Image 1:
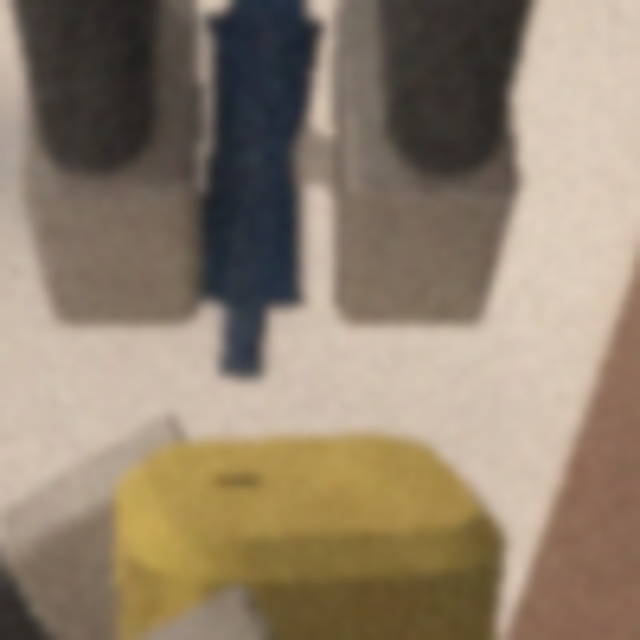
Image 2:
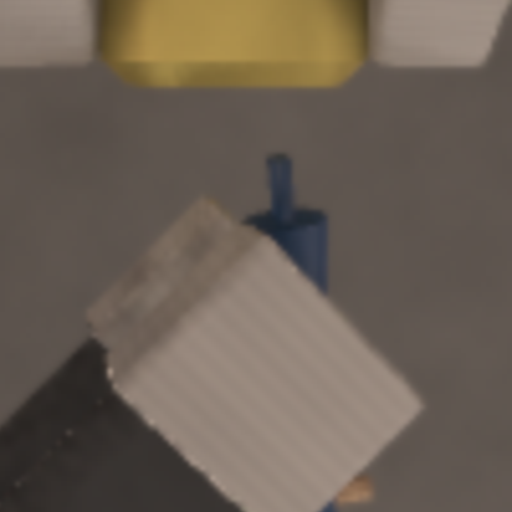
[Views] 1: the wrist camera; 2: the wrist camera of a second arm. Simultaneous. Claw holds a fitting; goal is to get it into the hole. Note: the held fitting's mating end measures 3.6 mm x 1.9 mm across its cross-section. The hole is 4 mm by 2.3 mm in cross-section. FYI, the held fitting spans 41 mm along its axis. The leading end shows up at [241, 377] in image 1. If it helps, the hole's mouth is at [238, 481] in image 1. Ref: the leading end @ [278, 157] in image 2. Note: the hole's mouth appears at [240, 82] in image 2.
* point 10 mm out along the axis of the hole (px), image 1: [241, 357]
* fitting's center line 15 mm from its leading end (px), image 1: [254, 185]
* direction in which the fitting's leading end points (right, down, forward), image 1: [-0.06, 0.92, 0.38]
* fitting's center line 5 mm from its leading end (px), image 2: [283, 208]
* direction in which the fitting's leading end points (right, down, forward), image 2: [-0.11, -0.94, -0.32]
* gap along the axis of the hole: 7.2 mm
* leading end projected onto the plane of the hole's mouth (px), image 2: [278, 82]
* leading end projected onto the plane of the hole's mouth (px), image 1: [239, 463]
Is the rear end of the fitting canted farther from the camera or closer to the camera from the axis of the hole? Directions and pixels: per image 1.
farther
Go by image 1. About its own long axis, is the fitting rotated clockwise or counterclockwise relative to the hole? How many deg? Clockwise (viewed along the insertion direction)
Can't tell exactly from this view: probably between 32° clockwise and 1° counterclockwise. A closer look or another angle would help.
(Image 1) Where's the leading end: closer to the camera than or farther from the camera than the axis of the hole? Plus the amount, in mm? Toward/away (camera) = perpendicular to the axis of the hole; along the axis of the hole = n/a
3.7 mm farther
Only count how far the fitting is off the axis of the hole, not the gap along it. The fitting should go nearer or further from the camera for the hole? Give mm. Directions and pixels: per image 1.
Nearer, 3.7 mm.
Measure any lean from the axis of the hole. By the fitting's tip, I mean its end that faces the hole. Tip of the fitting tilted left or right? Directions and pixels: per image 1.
Left
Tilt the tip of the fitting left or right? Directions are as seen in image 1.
Right
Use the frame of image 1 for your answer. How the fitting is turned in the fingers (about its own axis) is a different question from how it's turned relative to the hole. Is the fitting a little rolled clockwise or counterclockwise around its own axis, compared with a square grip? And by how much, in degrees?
Unclear from this view: probably between 9° clockwise and 24° counterclockwise. I'd look again from closer, or from another side.
